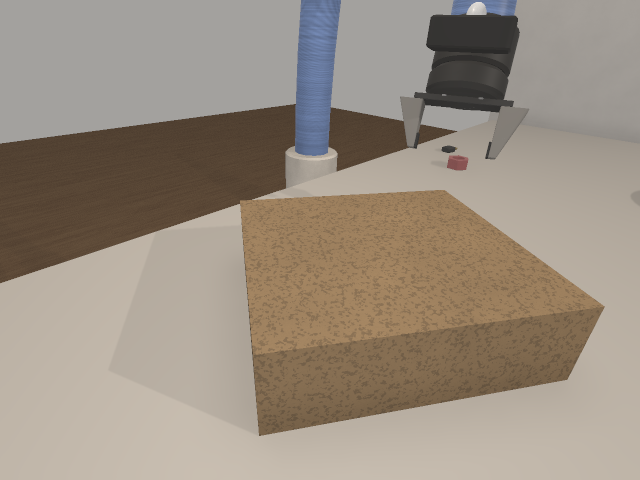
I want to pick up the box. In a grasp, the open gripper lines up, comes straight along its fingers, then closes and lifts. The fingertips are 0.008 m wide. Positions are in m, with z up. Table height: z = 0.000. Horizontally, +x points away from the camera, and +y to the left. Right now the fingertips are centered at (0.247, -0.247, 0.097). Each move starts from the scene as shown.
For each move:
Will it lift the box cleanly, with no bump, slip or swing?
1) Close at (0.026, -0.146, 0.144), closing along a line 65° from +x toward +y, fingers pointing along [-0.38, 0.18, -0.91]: No
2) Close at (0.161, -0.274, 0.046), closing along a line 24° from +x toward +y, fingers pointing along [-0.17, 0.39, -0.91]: No
